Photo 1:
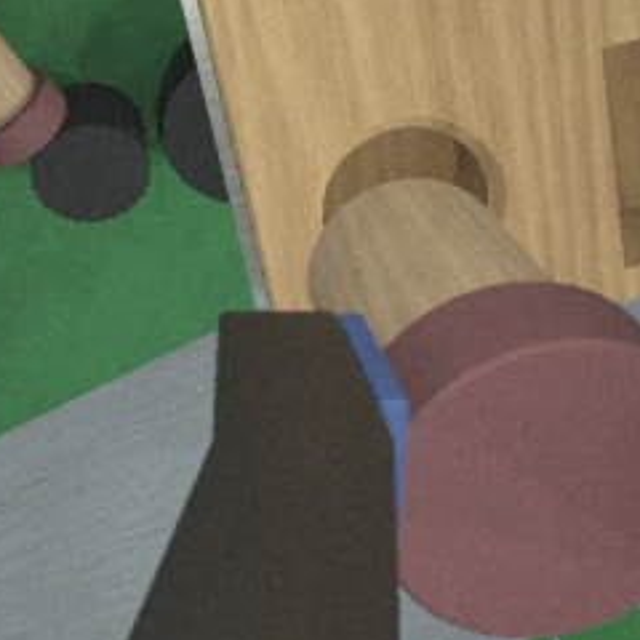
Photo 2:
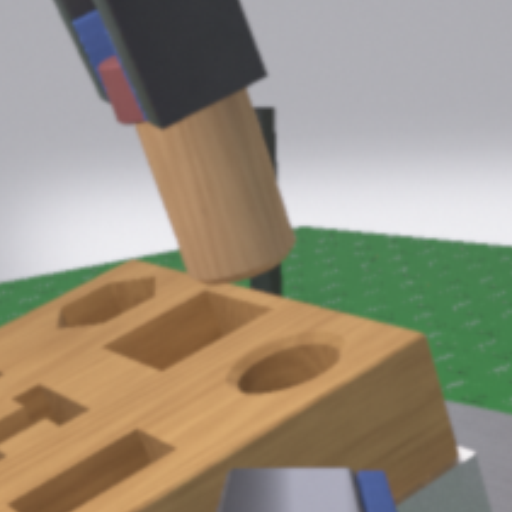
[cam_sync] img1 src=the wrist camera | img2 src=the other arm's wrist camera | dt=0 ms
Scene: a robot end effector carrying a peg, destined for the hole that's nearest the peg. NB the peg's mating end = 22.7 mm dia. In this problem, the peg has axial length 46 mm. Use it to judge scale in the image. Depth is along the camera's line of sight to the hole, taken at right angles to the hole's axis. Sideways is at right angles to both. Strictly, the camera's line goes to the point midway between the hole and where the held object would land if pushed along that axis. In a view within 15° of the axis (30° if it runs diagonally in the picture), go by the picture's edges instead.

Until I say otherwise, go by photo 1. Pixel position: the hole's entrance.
(408, 211)
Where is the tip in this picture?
(401, 264)
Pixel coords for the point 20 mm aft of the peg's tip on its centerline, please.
(454, 345)
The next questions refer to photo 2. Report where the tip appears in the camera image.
(244, 265)
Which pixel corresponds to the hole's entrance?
(285, 361)
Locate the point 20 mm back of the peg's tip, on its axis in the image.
(212, 171)
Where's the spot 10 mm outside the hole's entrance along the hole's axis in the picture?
(272, 320)
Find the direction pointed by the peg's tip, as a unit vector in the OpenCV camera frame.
[0.32, 0.88, 0.36]
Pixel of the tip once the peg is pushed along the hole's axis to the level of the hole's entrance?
(283, 377)
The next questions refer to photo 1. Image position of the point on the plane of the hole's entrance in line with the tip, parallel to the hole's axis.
(359, 189)
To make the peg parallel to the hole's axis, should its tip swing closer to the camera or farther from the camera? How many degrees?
2 degrees farther
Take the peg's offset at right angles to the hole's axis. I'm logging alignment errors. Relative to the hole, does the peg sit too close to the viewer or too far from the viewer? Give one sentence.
It sits too close to the viewer.
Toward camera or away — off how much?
6.5 mm toward the camera.
